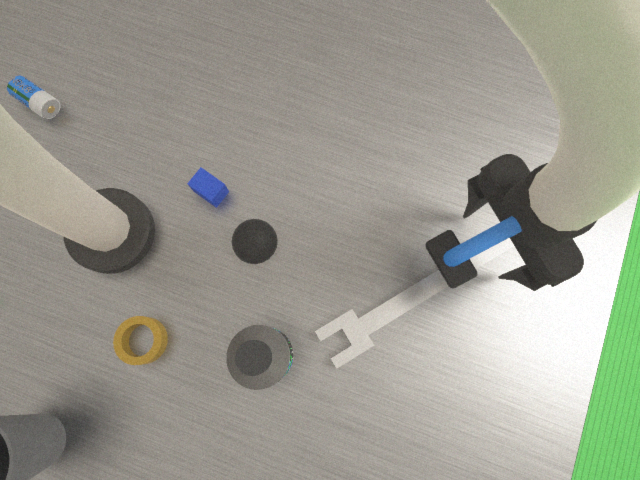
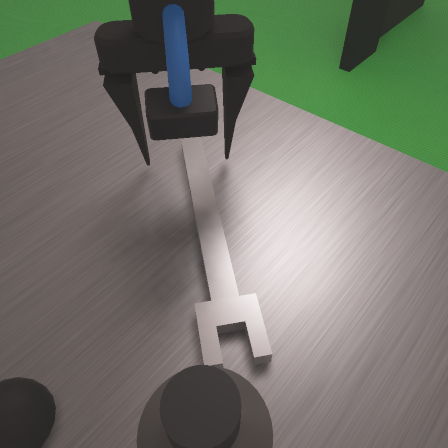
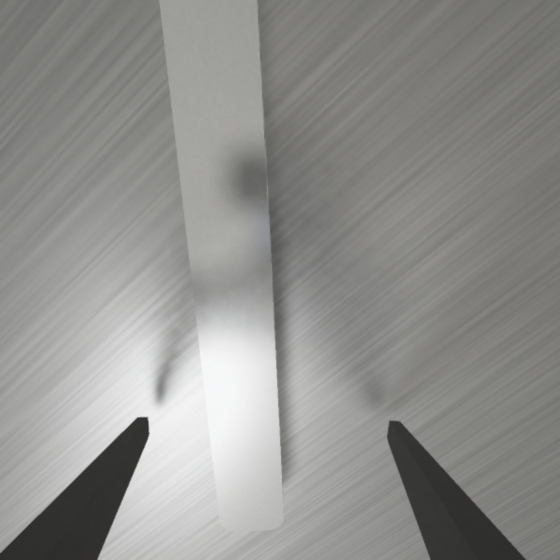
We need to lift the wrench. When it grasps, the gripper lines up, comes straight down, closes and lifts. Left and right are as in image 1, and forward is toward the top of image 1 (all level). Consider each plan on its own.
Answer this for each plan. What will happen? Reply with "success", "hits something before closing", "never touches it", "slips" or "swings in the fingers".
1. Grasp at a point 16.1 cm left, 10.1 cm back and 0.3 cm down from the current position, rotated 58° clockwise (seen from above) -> hits something before closing
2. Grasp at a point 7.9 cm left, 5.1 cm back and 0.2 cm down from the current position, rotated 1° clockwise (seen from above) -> success
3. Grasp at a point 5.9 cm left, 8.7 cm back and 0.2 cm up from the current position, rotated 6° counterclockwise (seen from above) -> hits something before closing
